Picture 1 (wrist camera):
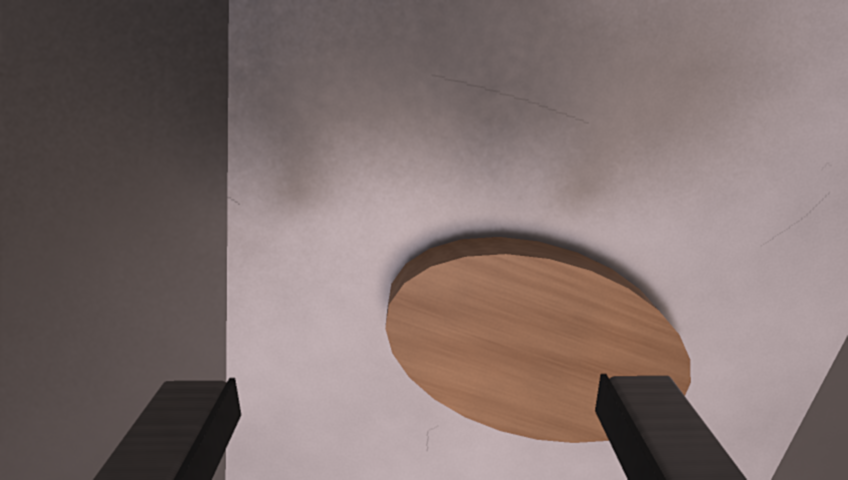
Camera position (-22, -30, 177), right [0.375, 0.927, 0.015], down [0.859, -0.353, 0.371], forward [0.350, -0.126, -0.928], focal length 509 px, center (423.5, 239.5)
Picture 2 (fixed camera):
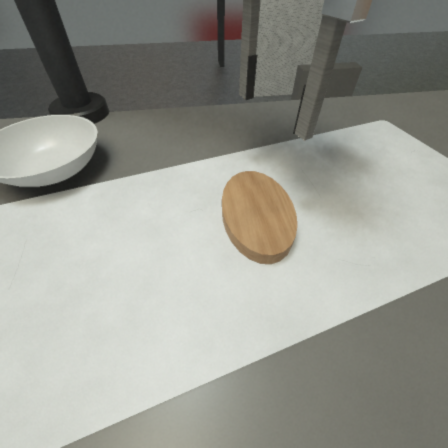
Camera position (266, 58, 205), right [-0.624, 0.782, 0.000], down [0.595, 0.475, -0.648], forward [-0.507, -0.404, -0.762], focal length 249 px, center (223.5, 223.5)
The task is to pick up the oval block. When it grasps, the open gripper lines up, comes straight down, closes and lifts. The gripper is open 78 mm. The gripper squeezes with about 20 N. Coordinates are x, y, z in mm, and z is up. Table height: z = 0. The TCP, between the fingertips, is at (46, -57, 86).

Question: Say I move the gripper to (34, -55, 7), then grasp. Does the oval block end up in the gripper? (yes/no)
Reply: no

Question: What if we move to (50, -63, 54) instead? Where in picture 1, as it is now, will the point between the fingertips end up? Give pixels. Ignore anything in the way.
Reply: (405, 338)

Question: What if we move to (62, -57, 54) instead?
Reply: (439, 361)

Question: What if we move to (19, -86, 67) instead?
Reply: (266, 295)

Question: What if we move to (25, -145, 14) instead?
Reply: (169, 295)

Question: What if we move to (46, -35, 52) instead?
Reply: (490, 287)

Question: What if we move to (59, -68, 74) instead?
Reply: (398, 415)

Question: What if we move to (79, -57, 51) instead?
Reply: (459, 400)

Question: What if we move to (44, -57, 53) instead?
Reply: (416, 310)
